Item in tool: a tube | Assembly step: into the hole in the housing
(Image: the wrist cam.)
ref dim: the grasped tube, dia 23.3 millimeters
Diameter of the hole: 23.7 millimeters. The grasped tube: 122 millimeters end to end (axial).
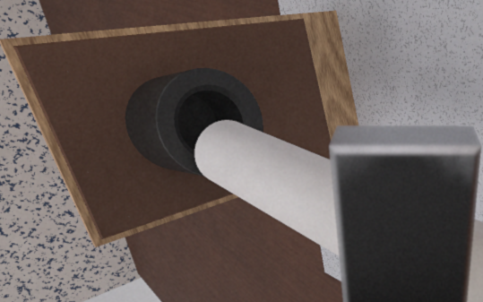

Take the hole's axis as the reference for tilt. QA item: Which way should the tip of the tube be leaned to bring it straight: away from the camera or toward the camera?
The tip should be leaned 5° away from the camera.

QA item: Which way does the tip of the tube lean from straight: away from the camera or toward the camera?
The tip leans 5° toward the camera.

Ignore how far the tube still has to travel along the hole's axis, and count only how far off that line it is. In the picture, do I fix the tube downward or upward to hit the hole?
Fix it upward in the picture.

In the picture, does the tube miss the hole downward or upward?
It misses downward in the picture.

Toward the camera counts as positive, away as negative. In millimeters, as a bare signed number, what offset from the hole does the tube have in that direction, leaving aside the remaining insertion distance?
-2.5

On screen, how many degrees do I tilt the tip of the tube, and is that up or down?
12°, down

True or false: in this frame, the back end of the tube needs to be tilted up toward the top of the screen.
True
